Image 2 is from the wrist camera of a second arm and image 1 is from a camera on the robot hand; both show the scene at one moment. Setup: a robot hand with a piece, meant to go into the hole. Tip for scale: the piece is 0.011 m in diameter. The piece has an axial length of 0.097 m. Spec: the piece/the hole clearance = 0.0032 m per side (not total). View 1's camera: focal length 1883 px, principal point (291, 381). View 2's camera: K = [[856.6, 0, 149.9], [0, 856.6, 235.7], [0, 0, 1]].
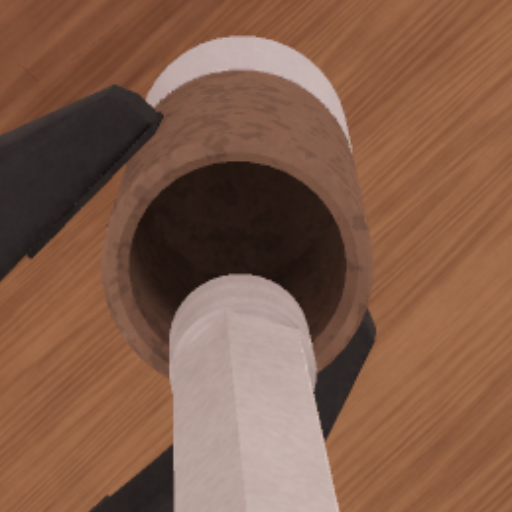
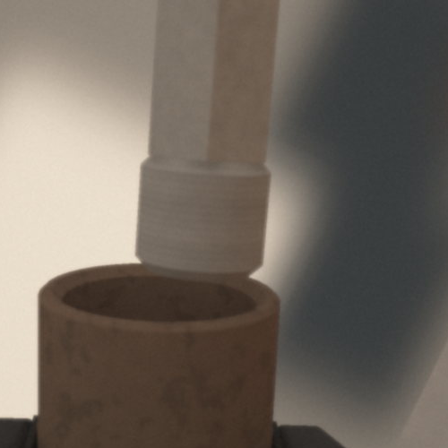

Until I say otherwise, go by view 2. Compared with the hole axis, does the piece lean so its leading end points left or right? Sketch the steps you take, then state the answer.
Leading end at (198, 269)
20 mm back along its center line: (216, 30)
If it were straight, that would be at (207, 30)
The difference has a component of 8.5 px right
At about 12.3 px/mm, that's 8.5 / 12.3 = 0.7 mm
Its rear end leans asin(0.7 / 20) = 2° that way, so its leading end points left
Answer: left
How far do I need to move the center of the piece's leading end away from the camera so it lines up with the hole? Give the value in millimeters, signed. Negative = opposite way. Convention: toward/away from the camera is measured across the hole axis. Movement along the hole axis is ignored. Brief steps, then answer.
View 2: leading end at (198, 269), hole at (159, 290)
View 1: leading end at (238, 337), hole at (237, 271)
Let g be the gap along the axis, d the offset away from view 2's camera, and s the offset to the right in view 2
s ≈ 3.3 mm
In view 2 it looks 1.9 mm out along the axis: 0.96 g + 0.26 d - 0.01 s = 1.9
In view 1 it looks 5.2 mm out along the axis: 0.28 g - 0.7 d + 0.65 s = 5.2
Solving: g = 2.9 mm, d = -3.2 mm
Answer: 3.2
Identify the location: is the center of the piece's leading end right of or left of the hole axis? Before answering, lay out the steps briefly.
Leading end at (198, 269), hole at (159, 290)
Gap along the axis ≈ 2.8 mm
Pushed straight in, it lands at (196, 301)
Its miss has a component of 37.8 px right
Scale that way ≈ 11.33 px/mm
Offset = 37.8 / 11.33 = 3.3 mm
Answer: right
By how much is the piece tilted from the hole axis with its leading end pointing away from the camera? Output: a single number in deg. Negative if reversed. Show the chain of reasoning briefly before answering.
If it were straight, the piece would be seen about 76° from end-on
It's seen about 78° from end-on
Its rear end leans 78 - 76 = 2° away from the camera, so its leading end points toward the camera
Answer: -2
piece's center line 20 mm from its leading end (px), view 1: (249, 428)
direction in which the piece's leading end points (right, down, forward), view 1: [-0.06, -0.34, 0.94]
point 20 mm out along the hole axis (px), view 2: (166, 63)
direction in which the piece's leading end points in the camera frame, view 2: [-0.06, 0.98, 0.17]
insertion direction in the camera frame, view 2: [-0.03, 0.98, 0.20]
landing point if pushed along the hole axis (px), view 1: (239, 326)
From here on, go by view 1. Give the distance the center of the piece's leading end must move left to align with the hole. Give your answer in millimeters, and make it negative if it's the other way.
0.3
